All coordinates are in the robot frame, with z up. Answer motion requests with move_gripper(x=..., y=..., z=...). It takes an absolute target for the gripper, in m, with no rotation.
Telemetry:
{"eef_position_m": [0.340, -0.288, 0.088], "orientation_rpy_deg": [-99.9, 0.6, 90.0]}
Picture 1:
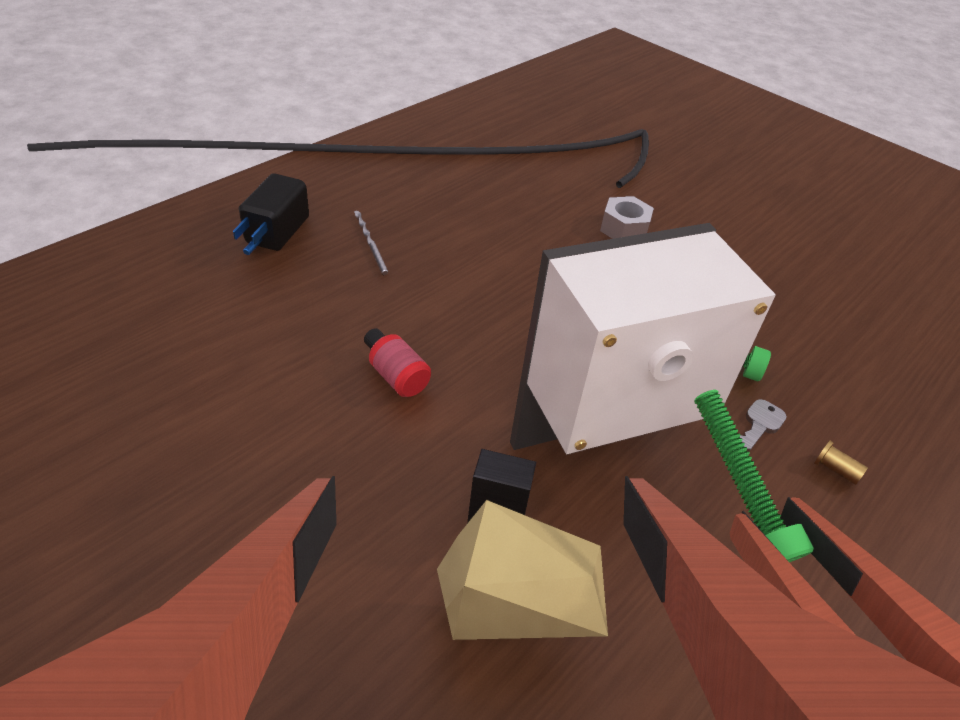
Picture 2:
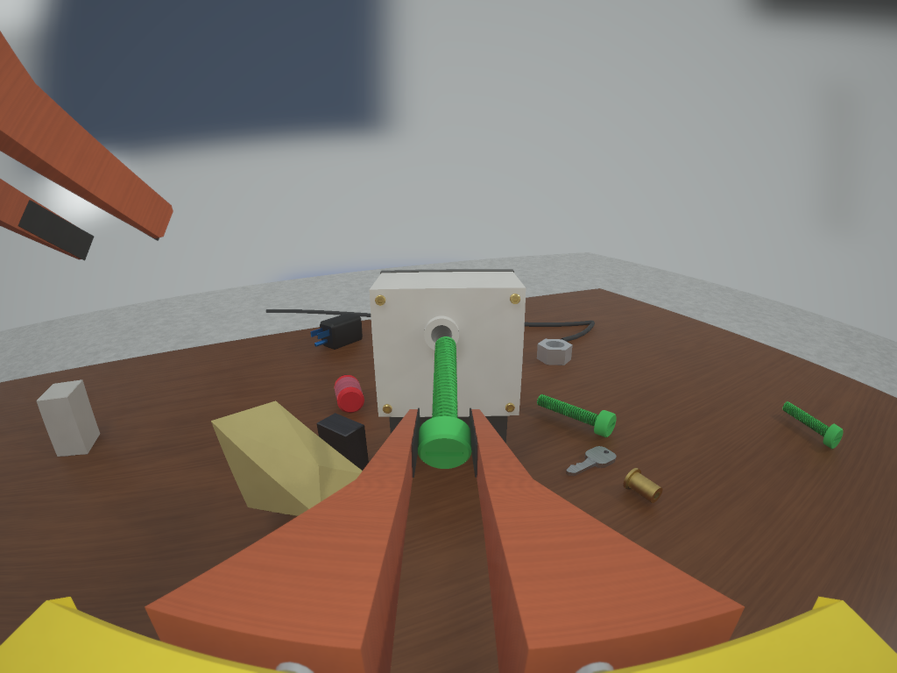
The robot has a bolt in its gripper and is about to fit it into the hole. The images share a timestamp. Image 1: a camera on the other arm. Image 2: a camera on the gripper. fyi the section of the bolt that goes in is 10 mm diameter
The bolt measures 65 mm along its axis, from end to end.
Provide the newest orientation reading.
[-99.9, 0.6, 90.0]
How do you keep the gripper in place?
move_gripper(x=0.340, y=-0.288, z=0.088)
